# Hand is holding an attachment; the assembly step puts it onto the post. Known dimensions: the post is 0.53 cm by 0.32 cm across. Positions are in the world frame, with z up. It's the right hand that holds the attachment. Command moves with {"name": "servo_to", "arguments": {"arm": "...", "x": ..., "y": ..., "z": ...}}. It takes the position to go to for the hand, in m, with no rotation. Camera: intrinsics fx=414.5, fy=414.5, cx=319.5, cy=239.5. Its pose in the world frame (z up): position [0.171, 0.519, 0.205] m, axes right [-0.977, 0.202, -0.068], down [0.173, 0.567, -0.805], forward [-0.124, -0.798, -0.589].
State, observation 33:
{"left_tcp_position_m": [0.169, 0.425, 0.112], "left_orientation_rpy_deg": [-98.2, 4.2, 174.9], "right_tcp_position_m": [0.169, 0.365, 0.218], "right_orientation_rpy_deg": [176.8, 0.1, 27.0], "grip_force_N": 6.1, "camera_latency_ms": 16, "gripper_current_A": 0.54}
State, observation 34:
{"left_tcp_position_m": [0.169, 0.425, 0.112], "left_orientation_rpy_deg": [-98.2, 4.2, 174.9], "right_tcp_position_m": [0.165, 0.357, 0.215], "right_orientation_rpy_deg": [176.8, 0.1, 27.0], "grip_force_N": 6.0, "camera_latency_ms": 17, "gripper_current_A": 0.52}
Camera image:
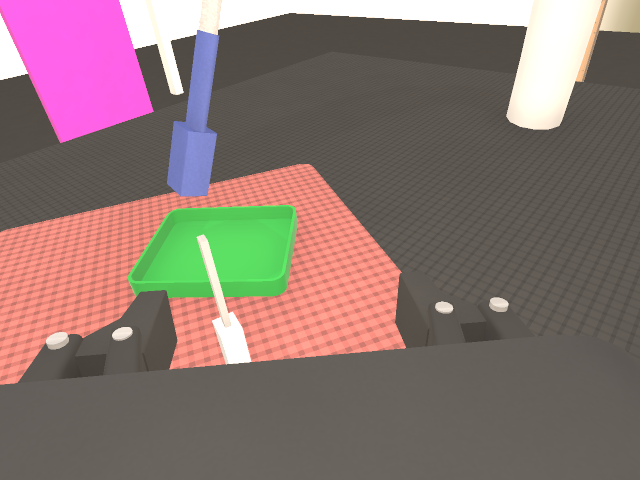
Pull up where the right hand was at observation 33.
[0.169, 0.365, 0.218]
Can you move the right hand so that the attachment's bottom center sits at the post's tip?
{"name": "servo_to", "arguments": {"arm": "right", "x": 0.165, "y": 0.358, "z": 0.192}}
